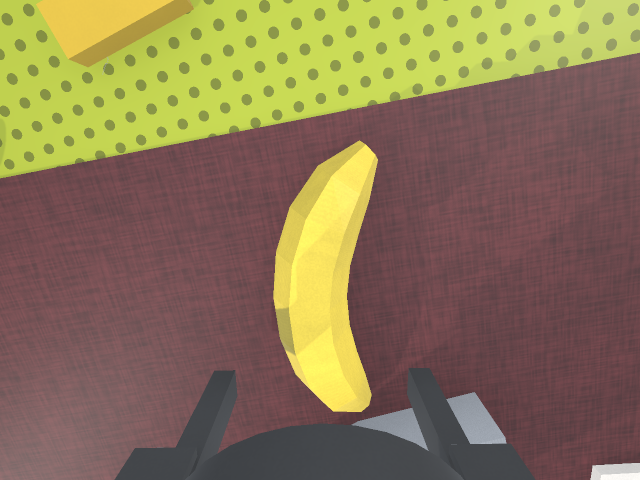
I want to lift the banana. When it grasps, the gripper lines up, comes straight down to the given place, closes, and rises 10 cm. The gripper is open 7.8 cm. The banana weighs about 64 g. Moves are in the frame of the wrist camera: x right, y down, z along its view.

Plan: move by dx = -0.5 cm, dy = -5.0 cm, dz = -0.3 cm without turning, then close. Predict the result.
It's held firmly, and lifts cleanly.
